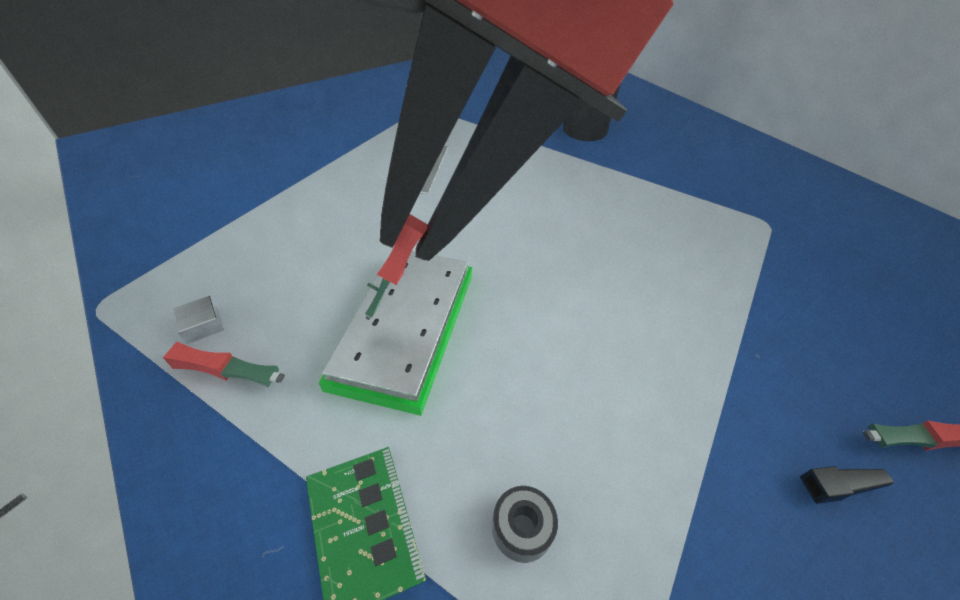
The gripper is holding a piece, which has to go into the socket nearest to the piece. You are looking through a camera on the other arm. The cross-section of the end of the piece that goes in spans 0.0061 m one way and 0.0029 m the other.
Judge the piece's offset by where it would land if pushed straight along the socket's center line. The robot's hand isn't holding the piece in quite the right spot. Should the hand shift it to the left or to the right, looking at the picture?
It should shift it to the right.

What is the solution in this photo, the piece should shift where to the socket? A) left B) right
B

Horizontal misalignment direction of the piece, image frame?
left

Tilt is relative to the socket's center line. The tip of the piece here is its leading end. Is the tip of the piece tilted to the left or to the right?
The tip is tilted to the left.

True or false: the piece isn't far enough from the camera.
True
